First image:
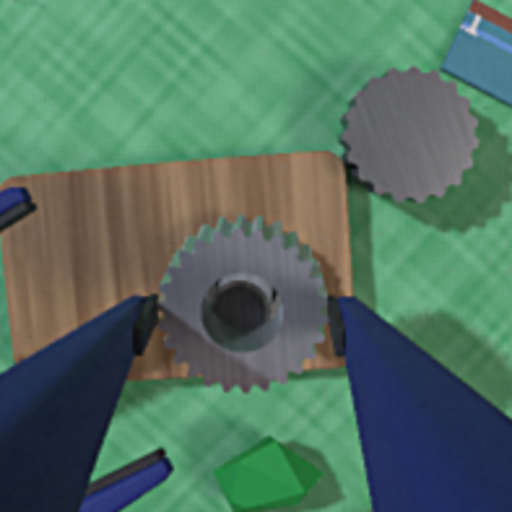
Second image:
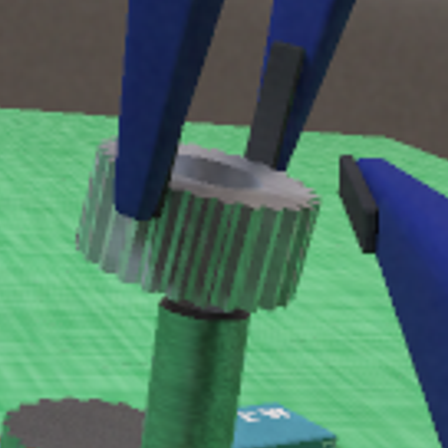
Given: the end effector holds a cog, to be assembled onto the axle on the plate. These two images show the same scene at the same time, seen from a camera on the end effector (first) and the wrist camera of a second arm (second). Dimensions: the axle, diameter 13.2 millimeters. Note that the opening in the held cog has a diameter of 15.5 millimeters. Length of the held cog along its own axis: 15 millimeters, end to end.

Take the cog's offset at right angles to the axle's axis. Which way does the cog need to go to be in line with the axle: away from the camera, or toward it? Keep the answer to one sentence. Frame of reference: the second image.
It needs to go toward the camera.

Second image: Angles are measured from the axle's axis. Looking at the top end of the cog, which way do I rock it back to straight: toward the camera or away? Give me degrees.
Away from the camera, 3.3°

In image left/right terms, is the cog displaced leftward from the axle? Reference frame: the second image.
Yes

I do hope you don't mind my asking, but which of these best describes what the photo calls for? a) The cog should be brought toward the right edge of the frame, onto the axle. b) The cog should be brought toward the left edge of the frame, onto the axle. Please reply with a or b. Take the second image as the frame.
a

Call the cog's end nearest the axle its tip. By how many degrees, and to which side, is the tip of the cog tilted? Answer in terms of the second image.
6.9° to the left
